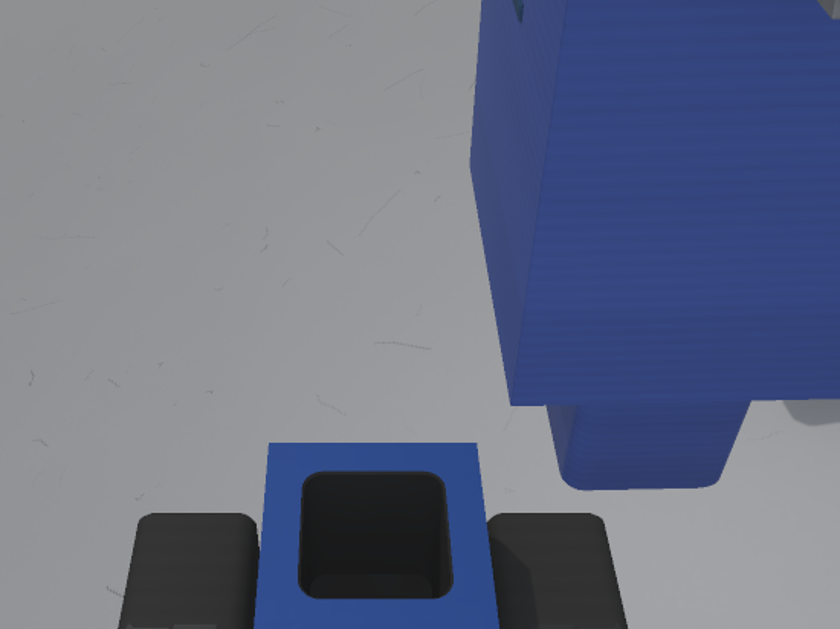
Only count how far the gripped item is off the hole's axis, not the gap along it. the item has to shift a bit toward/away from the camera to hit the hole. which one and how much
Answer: toward, 5 mm
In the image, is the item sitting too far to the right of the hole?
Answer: Yes
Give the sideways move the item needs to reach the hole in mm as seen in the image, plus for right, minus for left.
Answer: -15 mm
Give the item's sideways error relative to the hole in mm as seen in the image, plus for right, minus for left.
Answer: +15 mm
